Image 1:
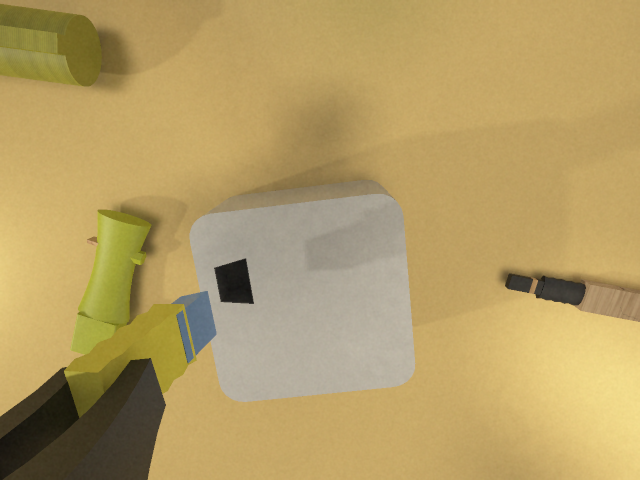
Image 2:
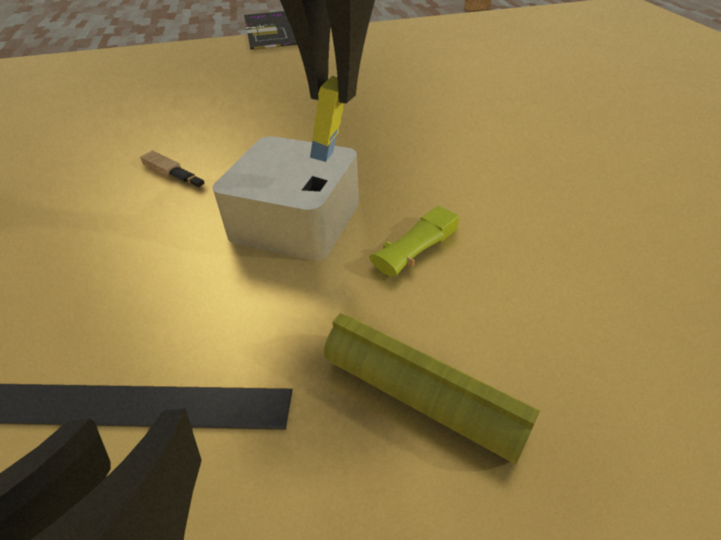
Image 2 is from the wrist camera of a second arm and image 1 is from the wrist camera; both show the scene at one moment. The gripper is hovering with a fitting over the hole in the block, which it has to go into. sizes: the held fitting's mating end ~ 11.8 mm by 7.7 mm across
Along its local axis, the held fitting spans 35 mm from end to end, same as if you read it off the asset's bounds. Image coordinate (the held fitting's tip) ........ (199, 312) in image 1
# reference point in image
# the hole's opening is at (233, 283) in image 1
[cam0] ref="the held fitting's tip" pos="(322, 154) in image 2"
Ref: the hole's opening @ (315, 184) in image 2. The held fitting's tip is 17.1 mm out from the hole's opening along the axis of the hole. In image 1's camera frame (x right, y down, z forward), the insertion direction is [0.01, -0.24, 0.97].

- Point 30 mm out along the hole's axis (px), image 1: (204, 331)
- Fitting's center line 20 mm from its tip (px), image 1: (148, 355)
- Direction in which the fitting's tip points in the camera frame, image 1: [0.25, -0.28, 0.93]
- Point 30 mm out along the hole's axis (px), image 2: (308, 128)
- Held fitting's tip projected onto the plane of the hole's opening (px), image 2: (325, 185)
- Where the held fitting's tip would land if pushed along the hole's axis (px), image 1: (216, 287)
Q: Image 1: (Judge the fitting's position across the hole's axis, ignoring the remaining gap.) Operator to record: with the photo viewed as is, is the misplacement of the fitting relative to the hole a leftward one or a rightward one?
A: Leftward
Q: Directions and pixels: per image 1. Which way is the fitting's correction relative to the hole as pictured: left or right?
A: Right
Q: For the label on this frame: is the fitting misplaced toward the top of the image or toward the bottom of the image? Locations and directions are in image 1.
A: Bottom
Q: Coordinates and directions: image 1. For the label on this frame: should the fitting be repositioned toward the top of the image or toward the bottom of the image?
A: Top
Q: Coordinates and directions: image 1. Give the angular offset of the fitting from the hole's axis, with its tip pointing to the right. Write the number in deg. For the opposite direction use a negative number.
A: 14
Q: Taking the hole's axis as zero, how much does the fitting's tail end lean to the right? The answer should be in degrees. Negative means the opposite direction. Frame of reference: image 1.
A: -14
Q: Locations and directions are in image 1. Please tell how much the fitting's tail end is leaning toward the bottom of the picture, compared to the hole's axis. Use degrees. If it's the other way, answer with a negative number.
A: 3
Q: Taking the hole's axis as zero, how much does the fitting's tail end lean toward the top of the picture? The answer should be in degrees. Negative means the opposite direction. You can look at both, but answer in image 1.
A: -3
